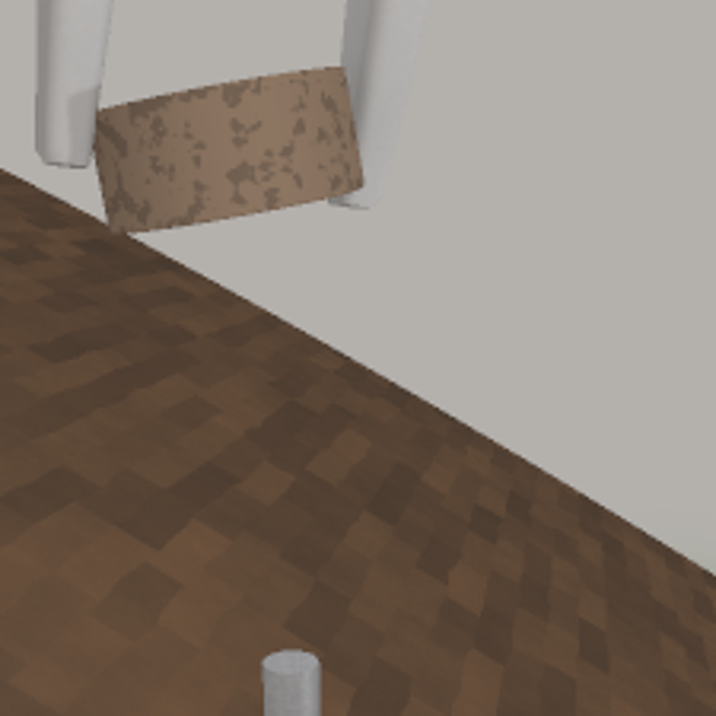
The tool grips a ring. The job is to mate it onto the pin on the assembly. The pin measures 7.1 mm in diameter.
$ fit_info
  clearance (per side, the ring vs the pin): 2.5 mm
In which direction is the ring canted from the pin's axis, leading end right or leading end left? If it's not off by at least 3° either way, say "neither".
right
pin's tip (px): [290, 662]
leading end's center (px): [237, 208]
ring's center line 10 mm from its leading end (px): [221, 123]
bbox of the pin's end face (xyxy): [263, 650, 318, 673]
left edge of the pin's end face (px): [262, 662]
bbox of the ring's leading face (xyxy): [110, 185, 364, 234]
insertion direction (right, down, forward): [0.02, 0.93, 0.36]
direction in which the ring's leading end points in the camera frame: [0.18, 0.92, 0.36]
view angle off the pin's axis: 65°
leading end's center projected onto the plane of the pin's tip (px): [250, 658]
